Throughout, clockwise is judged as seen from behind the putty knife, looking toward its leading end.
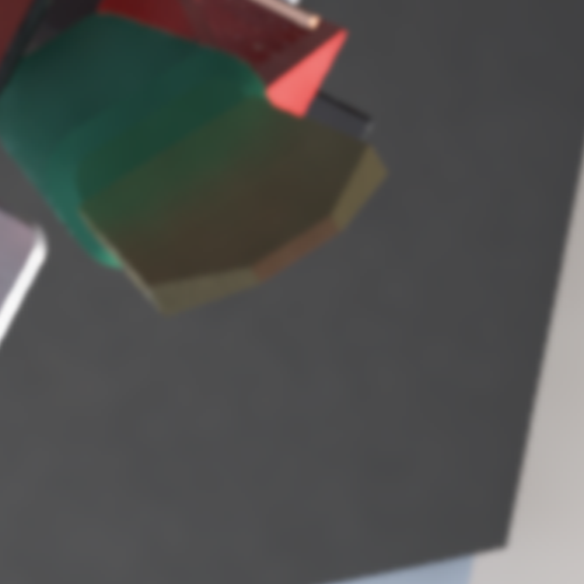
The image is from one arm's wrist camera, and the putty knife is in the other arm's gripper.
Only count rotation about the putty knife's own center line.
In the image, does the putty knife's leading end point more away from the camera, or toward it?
Toward

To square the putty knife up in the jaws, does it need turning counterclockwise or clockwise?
Clockwise

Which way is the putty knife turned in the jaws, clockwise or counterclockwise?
Counterclockwise
